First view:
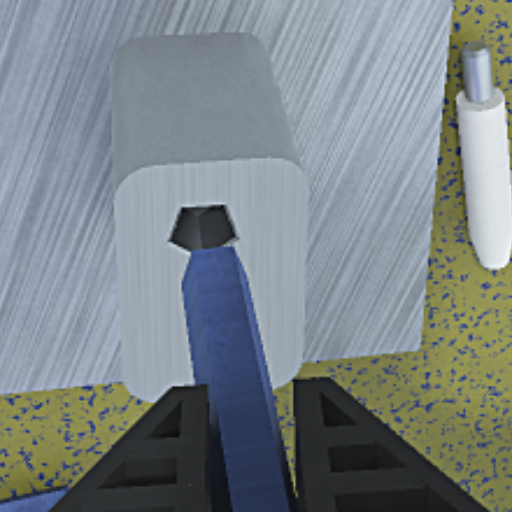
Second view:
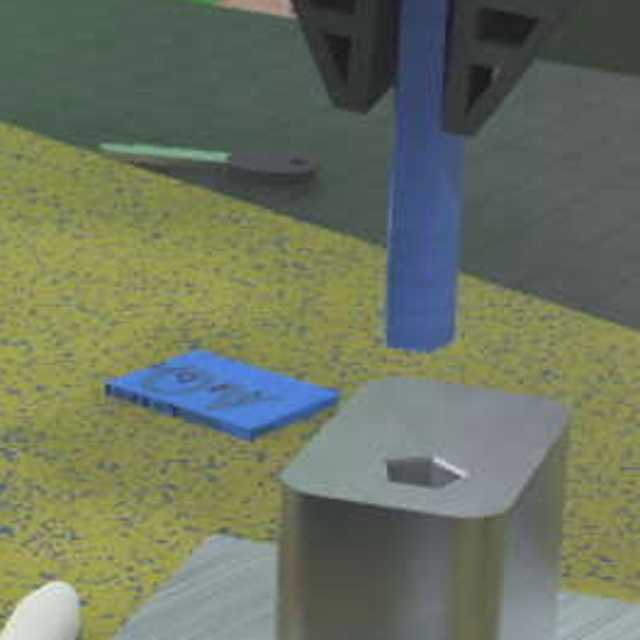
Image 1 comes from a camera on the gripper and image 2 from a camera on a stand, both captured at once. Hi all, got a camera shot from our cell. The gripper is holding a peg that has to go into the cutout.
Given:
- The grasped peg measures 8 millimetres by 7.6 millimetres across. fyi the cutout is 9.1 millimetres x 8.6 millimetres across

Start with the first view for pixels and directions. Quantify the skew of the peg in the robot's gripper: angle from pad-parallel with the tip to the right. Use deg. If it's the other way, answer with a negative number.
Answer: -6.7
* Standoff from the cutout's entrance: 17.8 mm
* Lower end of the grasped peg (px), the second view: (416, 340)
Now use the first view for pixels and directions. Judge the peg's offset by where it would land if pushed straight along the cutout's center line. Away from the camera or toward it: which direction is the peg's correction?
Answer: Away from the camera.
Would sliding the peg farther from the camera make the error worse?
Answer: No
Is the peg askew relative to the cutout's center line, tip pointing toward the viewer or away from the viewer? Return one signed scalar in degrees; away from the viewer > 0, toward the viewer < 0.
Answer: 0.3
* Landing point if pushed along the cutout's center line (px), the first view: (201, 187)
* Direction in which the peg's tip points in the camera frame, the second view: [-0.05, 0.98, 0.19]
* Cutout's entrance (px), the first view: (203, 232)
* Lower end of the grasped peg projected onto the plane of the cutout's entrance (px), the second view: (406, 494)
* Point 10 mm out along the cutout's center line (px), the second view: (427, 387)
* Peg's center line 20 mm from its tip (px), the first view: (235, 390)
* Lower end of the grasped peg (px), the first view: (213, 271)
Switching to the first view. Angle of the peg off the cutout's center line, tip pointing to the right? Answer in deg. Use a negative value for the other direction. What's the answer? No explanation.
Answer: -1.0
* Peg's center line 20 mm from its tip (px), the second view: (423, 163)
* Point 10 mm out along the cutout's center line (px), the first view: (210, 278)
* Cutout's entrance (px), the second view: (421, 471)
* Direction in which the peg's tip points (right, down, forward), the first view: [-0.21, -0.41, 0.89]
